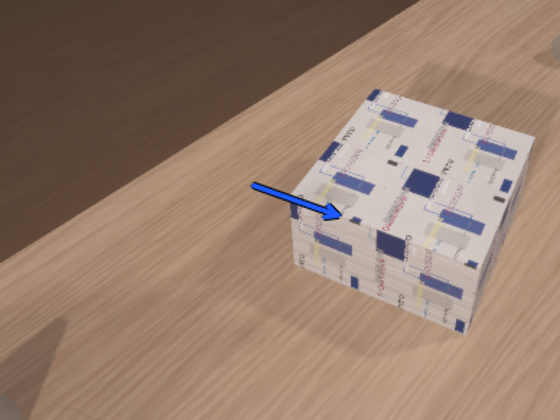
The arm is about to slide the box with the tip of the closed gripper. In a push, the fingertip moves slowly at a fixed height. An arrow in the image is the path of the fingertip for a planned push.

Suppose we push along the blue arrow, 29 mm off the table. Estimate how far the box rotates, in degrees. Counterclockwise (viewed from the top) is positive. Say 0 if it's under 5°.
10

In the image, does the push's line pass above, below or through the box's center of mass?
Below it

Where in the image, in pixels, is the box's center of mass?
(416, 199)

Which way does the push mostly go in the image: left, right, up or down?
right
